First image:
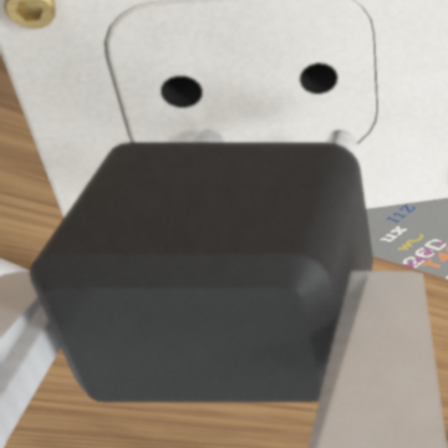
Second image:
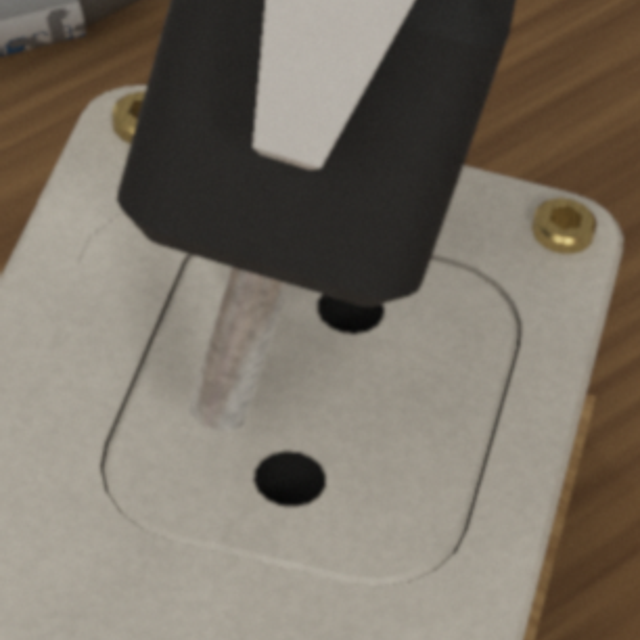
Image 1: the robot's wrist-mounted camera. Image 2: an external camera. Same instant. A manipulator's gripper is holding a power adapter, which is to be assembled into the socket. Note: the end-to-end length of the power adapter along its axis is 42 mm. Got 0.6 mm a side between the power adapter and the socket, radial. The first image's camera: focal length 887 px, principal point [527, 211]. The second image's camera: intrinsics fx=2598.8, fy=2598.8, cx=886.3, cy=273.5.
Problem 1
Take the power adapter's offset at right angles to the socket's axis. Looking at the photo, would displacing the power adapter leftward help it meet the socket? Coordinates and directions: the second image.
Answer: No
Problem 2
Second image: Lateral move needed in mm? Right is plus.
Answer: 6.9 mm
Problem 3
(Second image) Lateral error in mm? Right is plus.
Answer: -6.9 mm
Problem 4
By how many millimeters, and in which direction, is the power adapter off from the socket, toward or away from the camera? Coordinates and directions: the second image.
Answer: 1.2 mm toward the camera
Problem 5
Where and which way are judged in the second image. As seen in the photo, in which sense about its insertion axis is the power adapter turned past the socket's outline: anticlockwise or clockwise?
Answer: anticlockwise
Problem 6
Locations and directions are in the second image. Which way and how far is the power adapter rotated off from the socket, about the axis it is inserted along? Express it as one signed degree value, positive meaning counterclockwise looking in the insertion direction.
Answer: +4°
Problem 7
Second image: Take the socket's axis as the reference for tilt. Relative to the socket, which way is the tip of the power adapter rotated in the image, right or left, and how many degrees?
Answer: Left, 9 degrees
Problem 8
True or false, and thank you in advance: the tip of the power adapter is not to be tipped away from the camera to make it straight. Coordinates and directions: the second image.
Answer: False
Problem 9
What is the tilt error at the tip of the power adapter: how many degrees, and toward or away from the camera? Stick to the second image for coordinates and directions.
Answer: 16° toward the camera
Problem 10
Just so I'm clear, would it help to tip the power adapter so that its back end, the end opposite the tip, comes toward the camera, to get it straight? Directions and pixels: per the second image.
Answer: Yes
